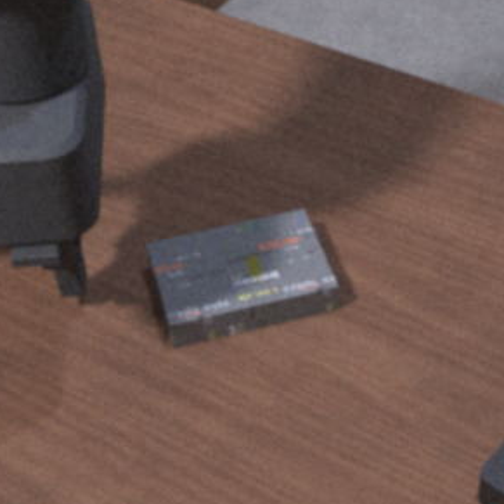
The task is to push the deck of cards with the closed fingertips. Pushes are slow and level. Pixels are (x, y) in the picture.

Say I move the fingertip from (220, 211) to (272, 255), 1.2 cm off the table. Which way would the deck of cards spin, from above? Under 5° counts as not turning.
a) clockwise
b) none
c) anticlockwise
a
